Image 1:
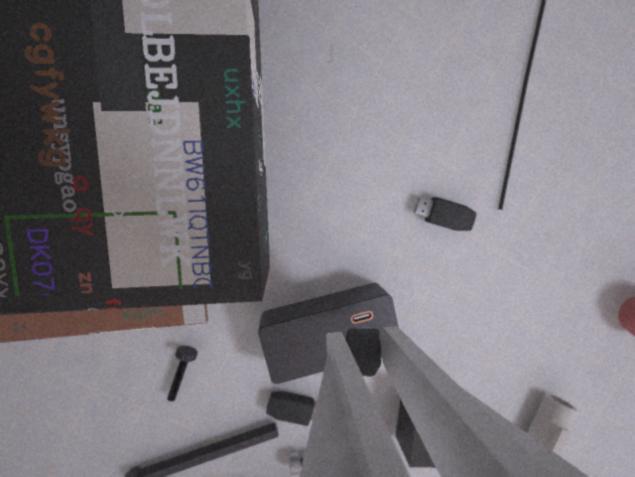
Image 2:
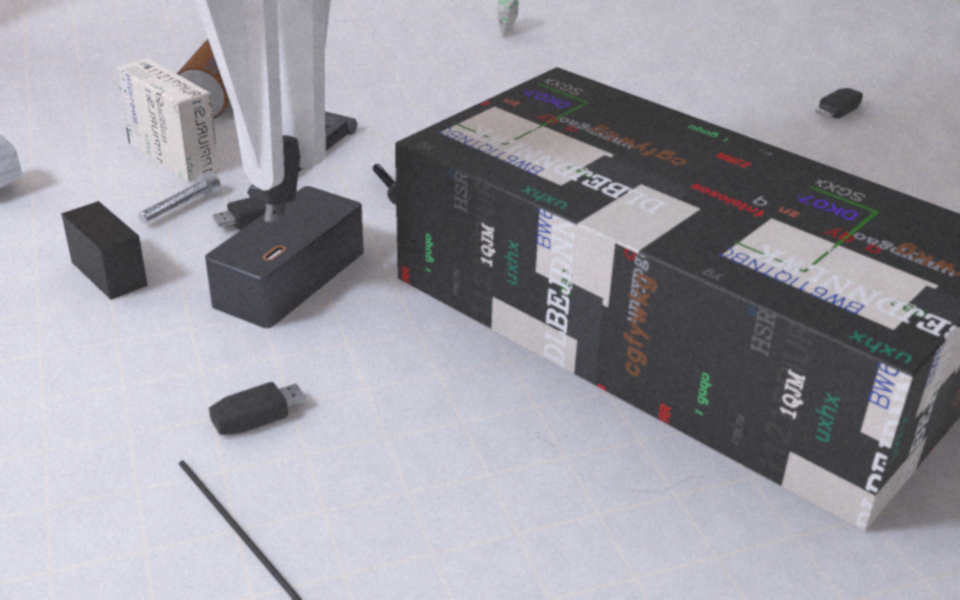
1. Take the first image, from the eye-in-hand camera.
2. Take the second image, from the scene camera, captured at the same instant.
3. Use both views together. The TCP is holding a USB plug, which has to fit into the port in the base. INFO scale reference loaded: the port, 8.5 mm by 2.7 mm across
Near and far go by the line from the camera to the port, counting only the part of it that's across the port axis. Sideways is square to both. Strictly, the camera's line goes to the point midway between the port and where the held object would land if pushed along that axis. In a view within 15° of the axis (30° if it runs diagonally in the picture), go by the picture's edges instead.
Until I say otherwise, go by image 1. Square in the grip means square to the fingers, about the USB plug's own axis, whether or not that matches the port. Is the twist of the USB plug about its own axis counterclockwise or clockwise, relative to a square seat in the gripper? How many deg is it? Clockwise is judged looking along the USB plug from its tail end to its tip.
counterclockwise, 0.4°

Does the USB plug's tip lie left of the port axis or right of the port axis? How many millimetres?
left, 2 mm

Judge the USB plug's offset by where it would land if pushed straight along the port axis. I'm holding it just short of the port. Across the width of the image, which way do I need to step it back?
To the right.

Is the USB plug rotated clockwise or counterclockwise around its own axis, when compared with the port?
clockwise

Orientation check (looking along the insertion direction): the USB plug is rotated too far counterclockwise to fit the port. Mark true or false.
False

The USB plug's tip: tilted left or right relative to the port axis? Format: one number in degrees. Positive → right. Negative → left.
14.2
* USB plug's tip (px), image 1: (364, 329)
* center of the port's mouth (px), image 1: (362, 317)
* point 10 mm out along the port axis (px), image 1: (367, 325)
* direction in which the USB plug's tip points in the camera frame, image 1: [0.17, -0.17, 0.97]
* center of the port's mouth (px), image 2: (274, 252)
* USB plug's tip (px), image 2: (274, 219)
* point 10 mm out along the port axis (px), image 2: (272, 227)
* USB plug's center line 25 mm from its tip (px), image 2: (282, 148)
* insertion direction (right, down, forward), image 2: [-0.02, 0.82, 0.57]
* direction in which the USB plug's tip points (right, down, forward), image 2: [-0.17, 0.91, 0.37]
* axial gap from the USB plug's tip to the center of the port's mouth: 12 mm
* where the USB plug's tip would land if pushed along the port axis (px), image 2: (277, 250)
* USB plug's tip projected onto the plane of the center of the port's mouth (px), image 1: (358, 318)

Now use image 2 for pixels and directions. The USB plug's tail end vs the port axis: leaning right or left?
right
